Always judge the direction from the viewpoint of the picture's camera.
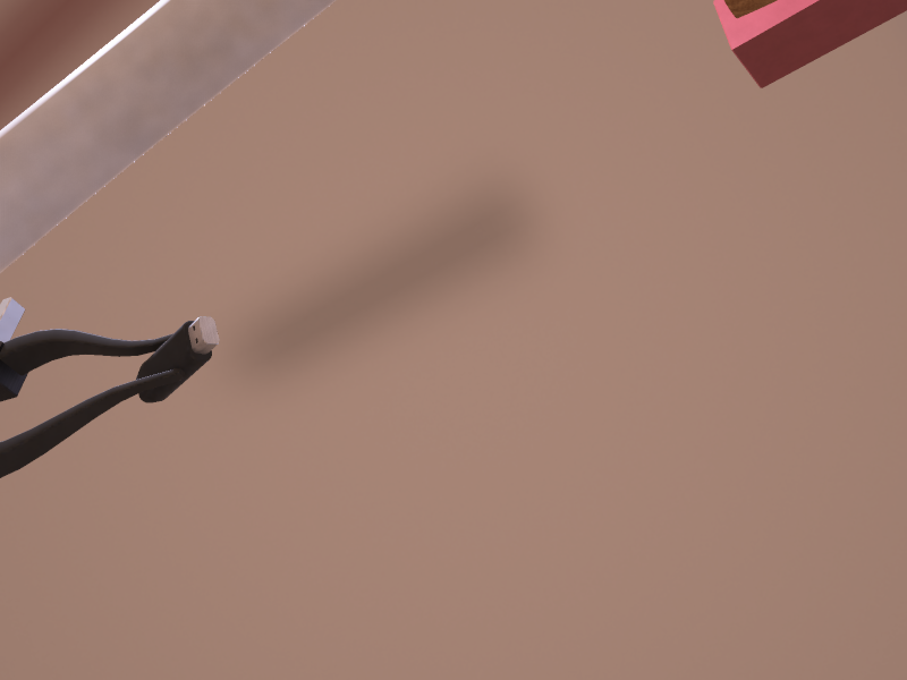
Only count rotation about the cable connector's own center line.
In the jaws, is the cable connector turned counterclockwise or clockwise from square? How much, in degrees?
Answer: 28.0° counterclockwise
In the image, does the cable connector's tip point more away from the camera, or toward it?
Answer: toward
